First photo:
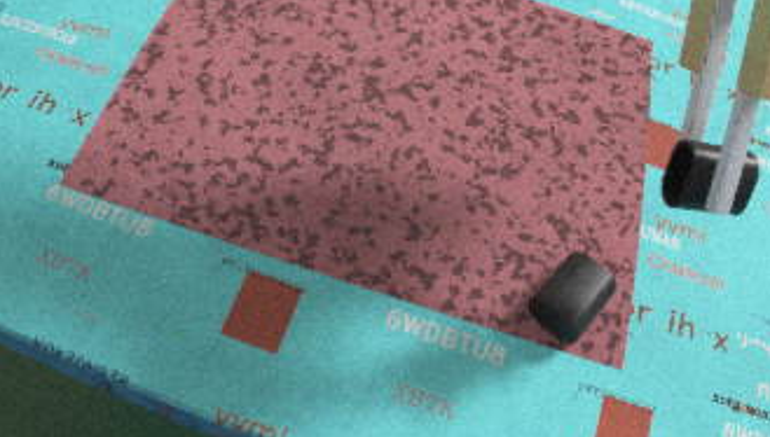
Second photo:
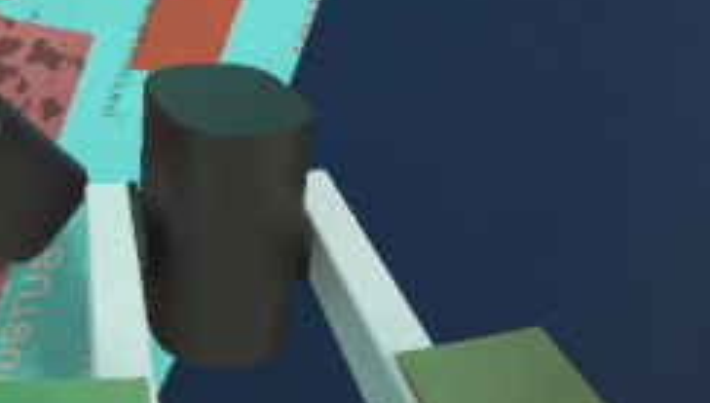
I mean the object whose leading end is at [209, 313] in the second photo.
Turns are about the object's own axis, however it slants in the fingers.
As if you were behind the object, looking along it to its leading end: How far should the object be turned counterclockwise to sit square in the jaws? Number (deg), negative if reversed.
-10
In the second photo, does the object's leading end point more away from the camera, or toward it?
away
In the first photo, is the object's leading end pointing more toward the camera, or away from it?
toward
